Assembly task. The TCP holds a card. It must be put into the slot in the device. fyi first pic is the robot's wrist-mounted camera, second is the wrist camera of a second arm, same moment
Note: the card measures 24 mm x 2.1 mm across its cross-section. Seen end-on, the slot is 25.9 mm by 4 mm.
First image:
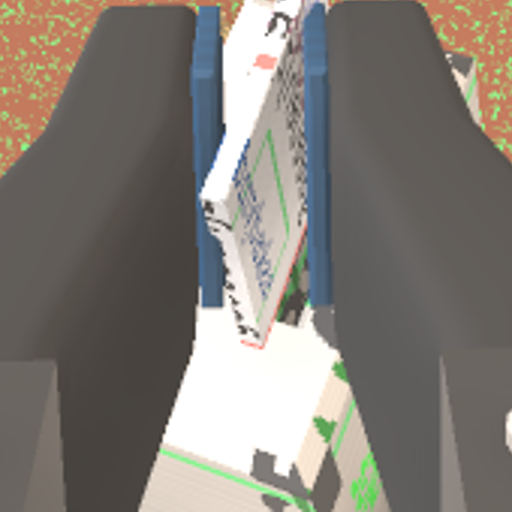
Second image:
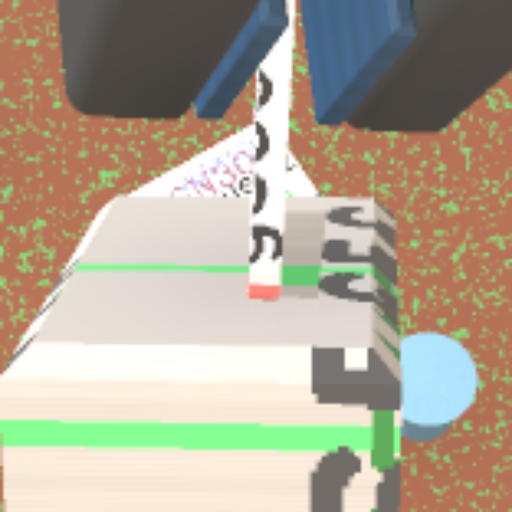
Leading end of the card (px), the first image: [294, 228]
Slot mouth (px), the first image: [332, 199]
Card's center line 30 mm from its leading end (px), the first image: [266, 77]
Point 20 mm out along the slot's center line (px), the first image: [307, 99]
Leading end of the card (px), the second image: [263, 255]
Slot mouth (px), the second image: [295, 250]
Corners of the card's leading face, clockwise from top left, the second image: [249, 216], [276, 217], [279, 301], [248, 299]
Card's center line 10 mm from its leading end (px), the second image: [270, 120]
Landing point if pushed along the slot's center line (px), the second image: [263, 264]
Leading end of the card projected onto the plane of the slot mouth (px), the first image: [295, 232]

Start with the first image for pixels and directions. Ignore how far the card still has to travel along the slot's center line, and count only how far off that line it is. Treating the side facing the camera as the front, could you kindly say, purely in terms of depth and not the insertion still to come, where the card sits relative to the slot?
In front of it

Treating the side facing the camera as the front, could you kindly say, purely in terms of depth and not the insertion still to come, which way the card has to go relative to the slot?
Toward the back

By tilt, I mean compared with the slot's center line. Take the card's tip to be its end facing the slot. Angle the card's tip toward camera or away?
toward

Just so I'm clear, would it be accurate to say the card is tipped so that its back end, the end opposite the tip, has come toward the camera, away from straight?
Yes

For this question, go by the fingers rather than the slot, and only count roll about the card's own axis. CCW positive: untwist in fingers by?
+20°

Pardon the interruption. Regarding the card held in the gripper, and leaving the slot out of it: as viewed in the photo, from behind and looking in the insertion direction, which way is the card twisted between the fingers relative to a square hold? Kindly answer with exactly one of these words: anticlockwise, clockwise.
clockwise

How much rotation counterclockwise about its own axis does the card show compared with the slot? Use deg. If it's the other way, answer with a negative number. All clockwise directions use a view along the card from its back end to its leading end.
+3

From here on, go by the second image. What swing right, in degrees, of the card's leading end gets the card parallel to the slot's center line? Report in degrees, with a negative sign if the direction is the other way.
+3

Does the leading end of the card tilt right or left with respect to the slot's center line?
Left

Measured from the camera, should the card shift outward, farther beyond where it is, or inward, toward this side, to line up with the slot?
Outward

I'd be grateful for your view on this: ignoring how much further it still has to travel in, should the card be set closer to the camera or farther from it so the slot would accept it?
farther
